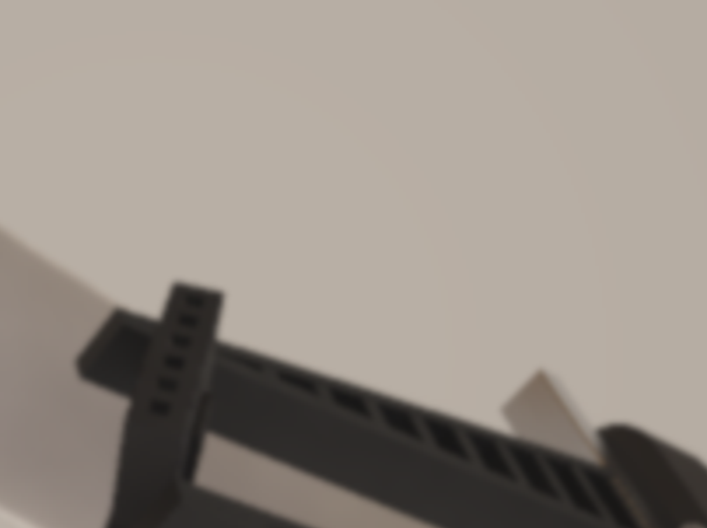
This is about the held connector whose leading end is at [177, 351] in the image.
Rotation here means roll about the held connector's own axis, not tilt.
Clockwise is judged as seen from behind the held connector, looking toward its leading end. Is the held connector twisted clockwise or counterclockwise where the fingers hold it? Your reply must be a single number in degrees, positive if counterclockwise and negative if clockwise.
25
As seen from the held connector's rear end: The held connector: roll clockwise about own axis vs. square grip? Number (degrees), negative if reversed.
-25
